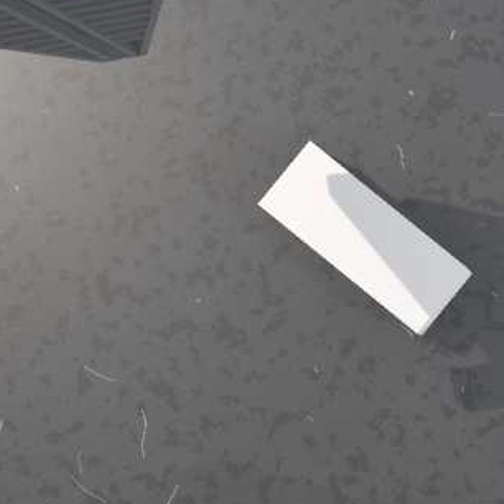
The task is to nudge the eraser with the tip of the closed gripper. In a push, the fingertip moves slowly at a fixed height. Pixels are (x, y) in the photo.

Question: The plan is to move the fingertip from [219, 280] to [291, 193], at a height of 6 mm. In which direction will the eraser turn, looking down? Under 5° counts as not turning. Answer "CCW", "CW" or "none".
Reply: CW

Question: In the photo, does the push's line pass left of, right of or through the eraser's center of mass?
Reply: Left of it

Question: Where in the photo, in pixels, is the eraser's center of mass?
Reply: [366, 239]

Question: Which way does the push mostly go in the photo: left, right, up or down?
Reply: up
